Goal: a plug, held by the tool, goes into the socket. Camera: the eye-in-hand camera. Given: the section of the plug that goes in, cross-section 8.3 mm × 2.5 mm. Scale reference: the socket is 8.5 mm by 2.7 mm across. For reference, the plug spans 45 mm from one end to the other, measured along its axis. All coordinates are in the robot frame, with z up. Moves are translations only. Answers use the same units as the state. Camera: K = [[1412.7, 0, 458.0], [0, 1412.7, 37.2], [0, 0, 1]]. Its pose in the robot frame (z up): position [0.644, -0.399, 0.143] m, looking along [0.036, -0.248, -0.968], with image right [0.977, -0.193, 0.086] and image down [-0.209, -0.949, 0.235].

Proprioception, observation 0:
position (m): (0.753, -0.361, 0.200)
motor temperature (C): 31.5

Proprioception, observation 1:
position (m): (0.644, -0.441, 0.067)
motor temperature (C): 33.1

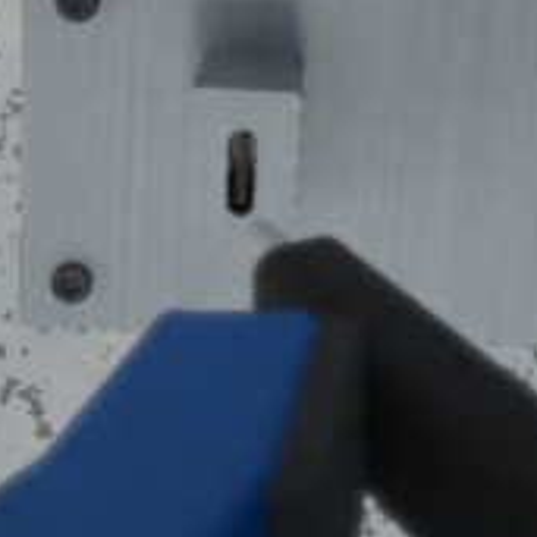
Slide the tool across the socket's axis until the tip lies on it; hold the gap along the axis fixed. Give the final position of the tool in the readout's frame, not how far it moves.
(0.641, -0.442, 0.067)
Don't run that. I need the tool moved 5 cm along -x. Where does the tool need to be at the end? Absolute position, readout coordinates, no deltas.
(0.594, -0.441, 0.067)
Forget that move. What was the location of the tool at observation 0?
(0.753, -0.361, 0.200)
